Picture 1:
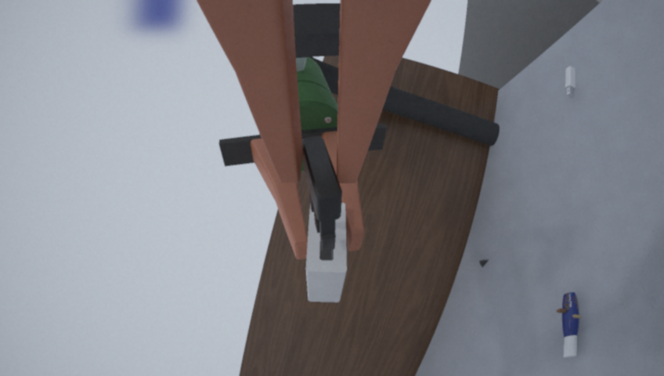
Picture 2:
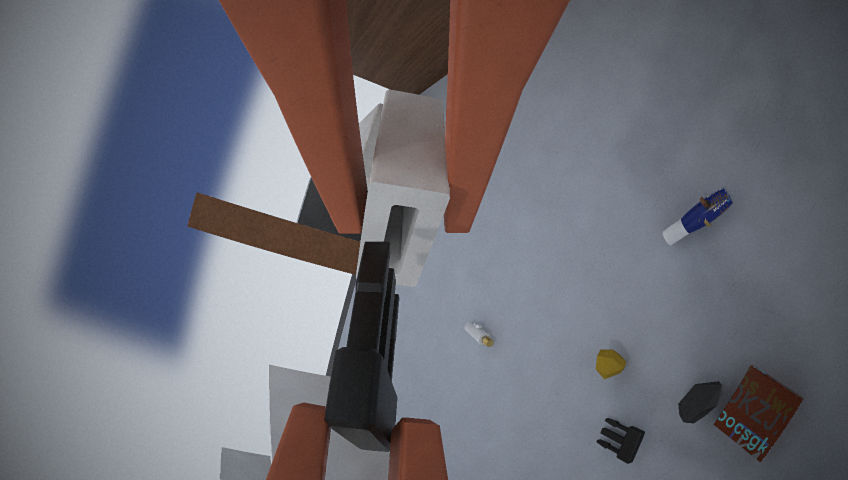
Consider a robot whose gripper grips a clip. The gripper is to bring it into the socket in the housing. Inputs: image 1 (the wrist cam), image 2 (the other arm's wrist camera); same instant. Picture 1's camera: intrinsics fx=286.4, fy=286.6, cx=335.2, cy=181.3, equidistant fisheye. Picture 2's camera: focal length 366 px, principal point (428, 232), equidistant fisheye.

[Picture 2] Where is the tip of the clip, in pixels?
(383, 273)
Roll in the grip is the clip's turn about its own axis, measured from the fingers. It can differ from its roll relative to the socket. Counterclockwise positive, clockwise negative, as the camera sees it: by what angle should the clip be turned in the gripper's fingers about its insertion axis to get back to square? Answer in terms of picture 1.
-14.6°
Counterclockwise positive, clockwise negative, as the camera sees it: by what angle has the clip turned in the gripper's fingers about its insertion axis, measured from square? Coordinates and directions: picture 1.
14.6°
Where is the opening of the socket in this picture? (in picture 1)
(327, 234)
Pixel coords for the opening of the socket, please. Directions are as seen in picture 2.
(396, 243)
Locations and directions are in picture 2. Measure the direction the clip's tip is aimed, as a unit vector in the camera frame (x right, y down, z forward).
[0.04, -0.75, 0.66]
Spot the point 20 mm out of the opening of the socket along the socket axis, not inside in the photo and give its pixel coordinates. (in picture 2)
(392, 309)
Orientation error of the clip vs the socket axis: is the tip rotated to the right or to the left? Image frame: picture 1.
right
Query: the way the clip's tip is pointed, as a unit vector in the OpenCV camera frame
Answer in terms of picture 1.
[-0.01, 0.67, 0.74]
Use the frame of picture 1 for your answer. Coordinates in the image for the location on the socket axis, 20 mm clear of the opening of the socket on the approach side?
(328, 211)
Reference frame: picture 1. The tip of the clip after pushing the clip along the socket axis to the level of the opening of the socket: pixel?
(321, 237)
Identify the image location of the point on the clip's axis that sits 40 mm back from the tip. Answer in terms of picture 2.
(365, 430)
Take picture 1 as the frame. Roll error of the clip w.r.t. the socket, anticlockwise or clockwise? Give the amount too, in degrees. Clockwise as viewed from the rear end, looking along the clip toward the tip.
anticlockwise, 14.6°
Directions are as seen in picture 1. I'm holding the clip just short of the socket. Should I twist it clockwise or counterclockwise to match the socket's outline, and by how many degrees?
Clockwise, 14.6 degrees.
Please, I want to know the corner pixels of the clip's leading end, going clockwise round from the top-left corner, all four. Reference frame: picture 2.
(364, 241), (390, 241), (399, 299), (378, 298)
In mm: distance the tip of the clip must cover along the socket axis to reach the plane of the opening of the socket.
9.0 mm
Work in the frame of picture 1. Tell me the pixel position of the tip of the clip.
(322, 227)
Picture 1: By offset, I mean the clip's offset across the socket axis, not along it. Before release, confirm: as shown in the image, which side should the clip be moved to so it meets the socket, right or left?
Right
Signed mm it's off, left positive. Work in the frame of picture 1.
2.5 mm
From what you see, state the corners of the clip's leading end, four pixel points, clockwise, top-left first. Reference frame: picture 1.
(310, 207), (322, 205), (335, 249), (322, 251)
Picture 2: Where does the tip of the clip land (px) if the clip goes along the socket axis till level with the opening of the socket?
(385, 245)
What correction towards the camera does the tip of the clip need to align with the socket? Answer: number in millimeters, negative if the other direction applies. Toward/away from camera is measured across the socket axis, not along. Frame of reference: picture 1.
-1.8
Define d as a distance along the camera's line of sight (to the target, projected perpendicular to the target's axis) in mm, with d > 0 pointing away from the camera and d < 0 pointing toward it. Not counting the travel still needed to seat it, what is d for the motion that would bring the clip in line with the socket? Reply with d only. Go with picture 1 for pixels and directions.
1.8
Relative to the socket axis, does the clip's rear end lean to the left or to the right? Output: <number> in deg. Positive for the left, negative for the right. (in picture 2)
2.6
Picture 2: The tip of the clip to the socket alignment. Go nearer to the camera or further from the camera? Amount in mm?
nearer, 1.4 mm
